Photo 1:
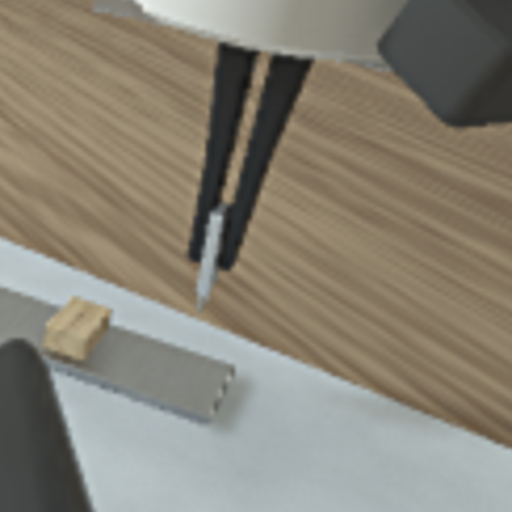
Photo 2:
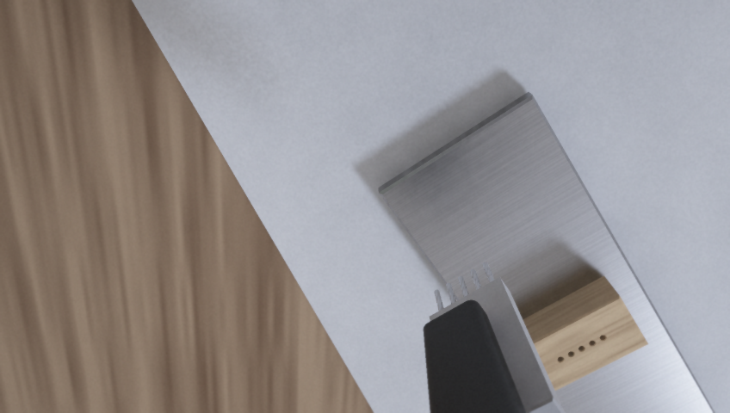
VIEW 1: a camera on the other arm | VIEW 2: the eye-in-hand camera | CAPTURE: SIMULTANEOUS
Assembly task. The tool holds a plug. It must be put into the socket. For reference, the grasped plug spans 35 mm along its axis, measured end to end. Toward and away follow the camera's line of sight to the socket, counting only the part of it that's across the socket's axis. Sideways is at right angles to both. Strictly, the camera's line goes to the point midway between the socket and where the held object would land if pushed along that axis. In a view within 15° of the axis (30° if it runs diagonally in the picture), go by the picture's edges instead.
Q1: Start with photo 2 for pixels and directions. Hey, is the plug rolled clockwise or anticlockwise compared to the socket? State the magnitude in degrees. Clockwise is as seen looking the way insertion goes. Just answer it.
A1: 0°
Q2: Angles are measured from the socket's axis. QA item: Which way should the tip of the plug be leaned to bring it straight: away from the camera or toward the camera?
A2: The tip should be leaned 3° away from the camera.
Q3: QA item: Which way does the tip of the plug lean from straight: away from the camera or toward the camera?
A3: The tip leans 3° toward the camera.
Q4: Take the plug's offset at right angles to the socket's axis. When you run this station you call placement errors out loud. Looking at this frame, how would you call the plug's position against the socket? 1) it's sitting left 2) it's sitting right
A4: 1
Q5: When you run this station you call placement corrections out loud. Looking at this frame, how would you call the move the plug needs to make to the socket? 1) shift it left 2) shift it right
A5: 2
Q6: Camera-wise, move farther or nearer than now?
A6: Farther
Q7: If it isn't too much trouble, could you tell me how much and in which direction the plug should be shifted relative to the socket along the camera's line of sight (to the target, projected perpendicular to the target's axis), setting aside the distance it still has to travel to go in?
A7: 35 mm away from the camera
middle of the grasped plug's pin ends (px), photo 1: [202, 307]
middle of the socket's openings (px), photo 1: [80, 316]
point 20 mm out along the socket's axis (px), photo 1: [90, 264]
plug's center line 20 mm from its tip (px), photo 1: [213, 252]
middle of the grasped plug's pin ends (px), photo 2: [460, 278]
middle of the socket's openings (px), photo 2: [581, 348]
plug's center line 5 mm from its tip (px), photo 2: [465, 294]
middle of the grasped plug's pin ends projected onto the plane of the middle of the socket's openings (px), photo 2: [451, 247]
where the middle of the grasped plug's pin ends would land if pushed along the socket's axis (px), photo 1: [194, 338]
